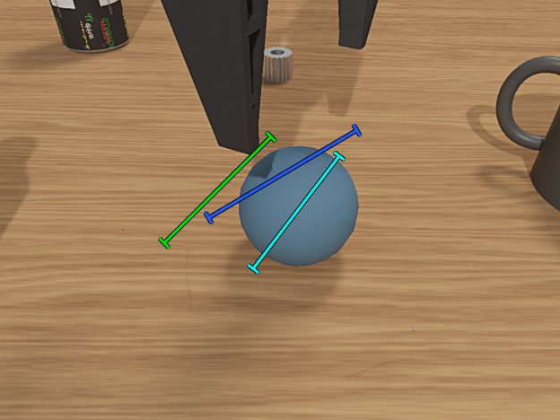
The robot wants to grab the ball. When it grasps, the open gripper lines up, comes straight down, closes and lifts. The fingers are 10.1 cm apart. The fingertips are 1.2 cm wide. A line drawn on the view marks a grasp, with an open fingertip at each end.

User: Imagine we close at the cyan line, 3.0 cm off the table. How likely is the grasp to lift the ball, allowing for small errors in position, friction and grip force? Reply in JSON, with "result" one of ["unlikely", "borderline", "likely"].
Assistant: {"result": "likely"}
